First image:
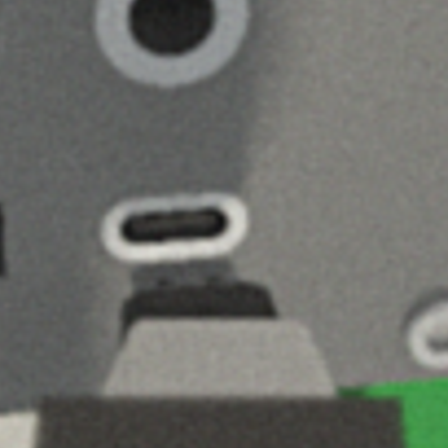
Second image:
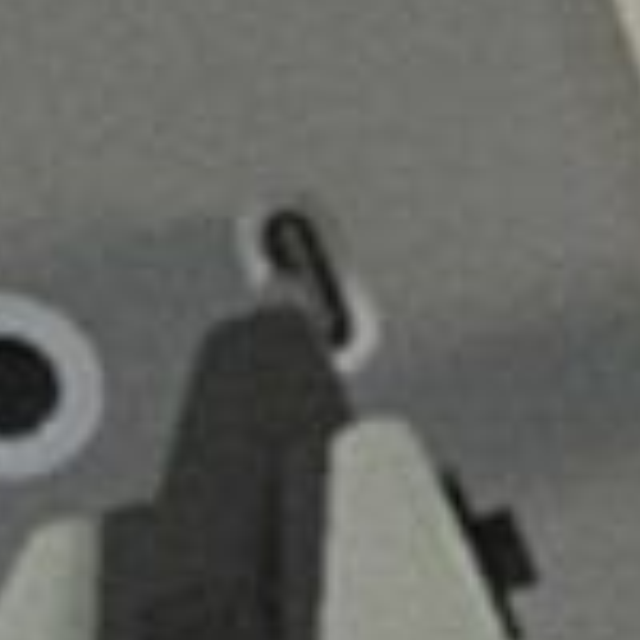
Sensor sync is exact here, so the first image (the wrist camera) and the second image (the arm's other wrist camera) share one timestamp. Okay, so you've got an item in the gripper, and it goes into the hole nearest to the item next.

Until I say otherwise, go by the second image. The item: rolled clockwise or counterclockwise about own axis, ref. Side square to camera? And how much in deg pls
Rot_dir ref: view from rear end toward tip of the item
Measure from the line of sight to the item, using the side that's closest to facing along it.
32.9° counterclockwise

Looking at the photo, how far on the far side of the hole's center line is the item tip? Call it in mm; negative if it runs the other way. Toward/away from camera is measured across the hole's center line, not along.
+0.2

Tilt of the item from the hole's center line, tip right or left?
Right

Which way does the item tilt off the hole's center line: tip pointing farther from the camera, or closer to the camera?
Closer
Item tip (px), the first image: (183, 273)
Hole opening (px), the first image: (174, 226)
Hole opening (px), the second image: (307, 282)
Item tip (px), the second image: (303, 340)
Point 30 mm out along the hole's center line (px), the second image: (280, 557)
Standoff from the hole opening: 6.7 mm
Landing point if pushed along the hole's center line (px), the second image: (308, 286)
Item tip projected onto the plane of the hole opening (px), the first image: (172, 226)
